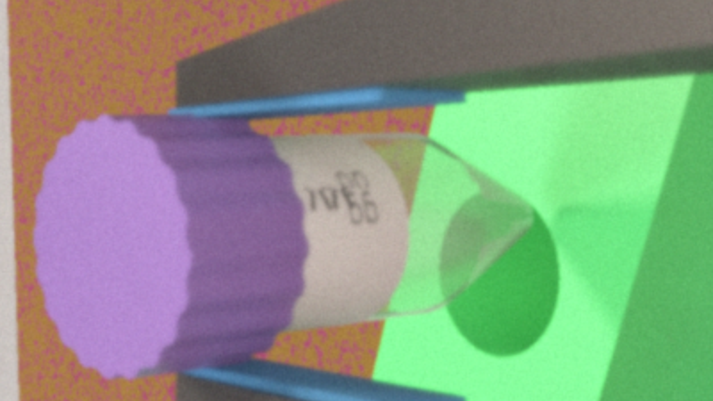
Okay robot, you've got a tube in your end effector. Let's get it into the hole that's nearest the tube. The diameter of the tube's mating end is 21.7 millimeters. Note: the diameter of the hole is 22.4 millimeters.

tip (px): (514, 215)
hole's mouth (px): (495, 272)
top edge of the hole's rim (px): (492, 189)
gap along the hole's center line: 5 mm
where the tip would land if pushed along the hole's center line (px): (544, 214)
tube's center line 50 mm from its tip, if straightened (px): (161, 219)
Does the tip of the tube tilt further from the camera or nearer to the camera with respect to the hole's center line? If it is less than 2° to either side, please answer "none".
further
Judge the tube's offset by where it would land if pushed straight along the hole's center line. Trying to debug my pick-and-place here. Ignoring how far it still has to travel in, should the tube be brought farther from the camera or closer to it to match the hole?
Farther
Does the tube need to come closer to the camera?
No.
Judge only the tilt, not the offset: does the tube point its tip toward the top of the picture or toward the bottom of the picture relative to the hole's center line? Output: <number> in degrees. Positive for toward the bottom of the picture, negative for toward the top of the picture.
-3
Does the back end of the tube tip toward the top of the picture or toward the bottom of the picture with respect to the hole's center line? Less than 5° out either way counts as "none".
none
